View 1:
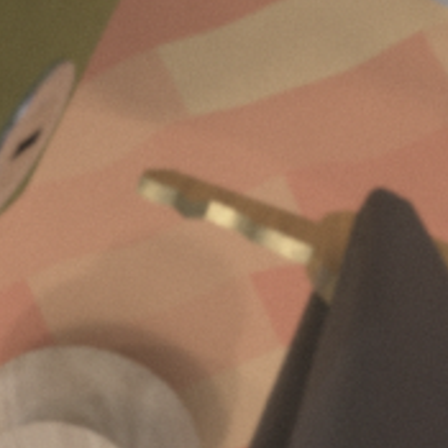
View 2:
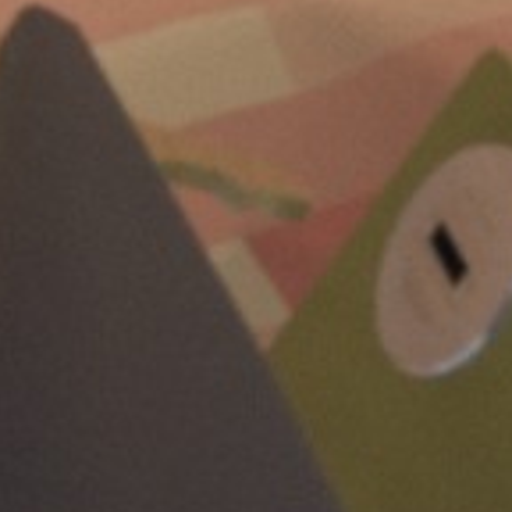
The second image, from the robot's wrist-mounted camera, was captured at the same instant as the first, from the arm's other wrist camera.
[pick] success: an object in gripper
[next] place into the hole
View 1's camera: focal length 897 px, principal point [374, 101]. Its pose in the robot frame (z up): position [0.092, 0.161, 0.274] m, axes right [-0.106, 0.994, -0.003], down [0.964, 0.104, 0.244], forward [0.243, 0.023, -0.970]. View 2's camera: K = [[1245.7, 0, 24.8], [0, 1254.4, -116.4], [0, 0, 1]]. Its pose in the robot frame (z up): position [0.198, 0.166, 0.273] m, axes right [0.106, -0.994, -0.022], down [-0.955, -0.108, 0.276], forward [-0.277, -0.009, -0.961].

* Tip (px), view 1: [140, 180]
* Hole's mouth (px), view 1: [26, 143]
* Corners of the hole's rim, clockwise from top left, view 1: [17, 144], [43, 125], [35, 142], [8, 163]
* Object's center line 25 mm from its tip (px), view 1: [314, 243]
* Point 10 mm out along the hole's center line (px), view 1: [94, 178]
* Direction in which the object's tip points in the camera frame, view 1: [-0.94, -0.35, -0.05]
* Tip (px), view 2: [304, 206]
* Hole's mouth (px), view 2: [448, 253]
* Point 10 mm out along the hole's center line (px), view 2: [366, 209]
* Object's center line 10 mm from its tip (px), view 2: [214, 175]
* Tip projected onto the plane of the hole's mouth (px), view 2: [432, 274]
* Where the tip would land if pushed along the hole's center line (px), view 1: [35, 126]
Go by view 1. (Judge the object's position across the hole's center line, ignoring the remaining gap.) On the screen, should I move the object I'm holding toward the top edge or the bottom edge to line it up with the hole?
bottom
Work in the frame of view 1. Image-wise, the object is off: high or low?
High
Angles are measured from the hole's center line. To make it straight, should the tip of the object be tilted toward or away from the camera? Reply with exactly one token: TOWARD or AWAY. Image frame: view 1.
TOWARD
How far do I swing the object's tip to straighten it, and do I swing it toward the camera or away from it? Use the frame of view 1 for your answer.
6°, toward the camera
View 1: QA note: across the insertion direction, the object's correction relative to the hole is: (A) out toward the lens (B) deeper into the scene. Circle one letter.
B
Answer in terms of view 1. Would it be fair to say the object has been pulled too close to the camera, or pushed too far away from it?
pulled
